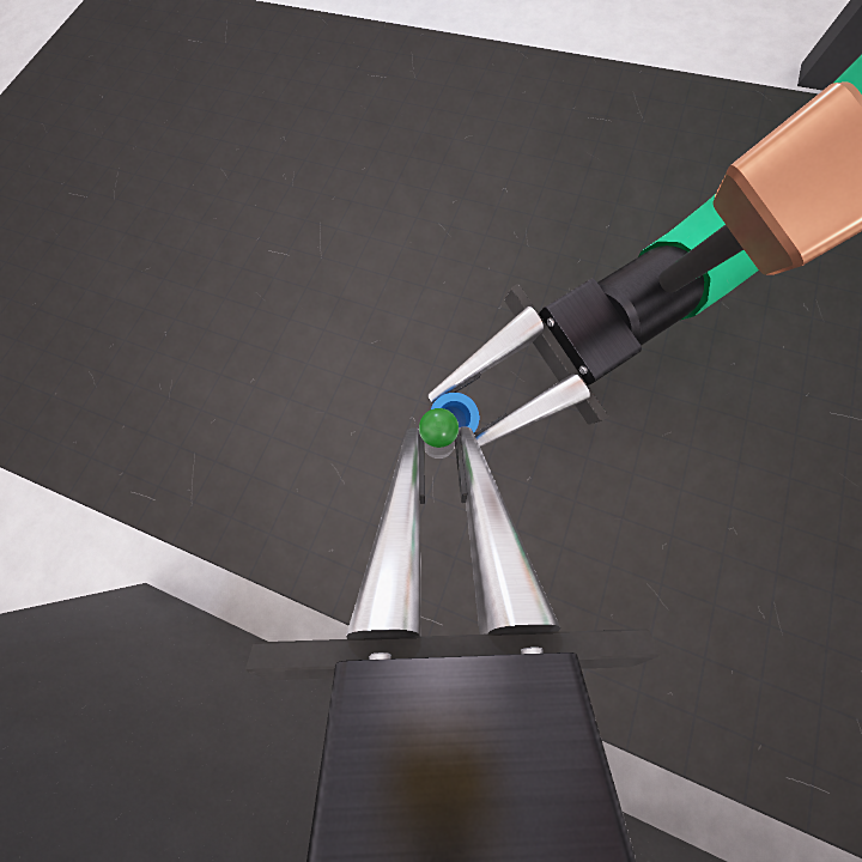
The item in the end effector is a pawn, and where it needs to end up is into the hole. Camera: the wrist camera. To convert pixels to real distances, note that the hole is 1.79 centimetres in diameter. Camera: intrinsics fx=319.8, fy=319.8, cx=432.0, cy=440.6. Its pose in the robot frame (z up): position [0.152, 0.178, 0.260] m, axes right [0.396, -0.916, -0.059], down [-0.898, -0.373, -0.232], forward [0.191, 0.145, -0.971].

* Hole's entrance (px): (454, 417)
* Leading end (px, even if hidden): (438, 442)
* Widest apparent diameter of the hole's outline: 33 px
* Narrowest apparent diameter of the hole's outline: 32 px
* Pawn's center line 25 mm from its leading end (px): (438, 435)
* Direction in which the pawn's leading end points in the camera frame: [0.02, 0.13, 0.99]
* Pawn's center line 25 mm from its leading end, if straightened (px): (442, 438)
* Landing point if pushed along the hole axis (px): (438, 442)
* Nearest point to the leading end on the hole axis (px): (454, 416)
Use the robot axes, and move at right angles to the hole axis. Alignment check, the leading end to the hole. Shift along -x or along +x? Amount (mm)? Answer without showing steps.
16 mm +x
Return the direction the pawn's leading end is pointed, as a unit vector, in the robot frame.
[0.08, 0.08, -0.99]
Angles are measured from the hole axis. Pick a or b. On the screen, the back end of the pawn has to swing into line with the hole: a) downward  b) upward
a
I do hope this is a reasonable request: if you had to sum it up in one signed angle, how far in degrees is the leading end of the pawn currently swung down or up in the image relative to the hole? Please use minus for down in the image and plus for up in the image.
-2°
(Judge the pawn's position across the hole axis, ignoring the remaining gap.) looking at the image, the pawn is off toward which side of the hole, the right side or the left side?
the left side
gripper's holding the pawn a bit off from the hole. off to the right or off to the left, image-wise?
to the left
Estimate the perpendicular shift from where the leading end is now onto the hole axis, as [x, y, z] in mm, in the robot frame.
[16.4, -2.5, 1.1]
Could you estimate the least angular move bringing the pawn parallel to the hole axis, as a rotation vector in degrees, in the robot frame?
[5, -1, 0]
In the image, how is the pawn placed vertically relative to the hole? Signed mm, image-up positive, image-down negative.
-14 mm
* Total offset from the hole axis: 17 mm
